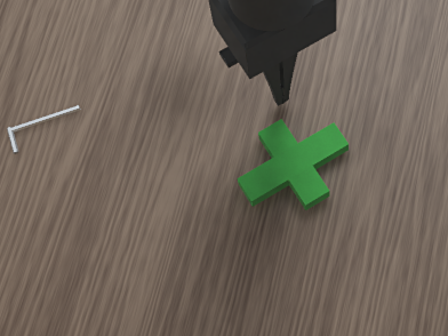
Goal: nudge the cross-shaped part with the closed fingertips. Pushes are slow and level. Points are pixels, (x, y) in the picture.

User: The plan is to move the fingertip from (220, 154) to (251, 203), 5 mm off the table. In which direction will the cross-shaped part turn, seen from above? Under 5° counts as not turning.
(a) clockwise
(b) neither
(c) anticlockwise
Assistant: c
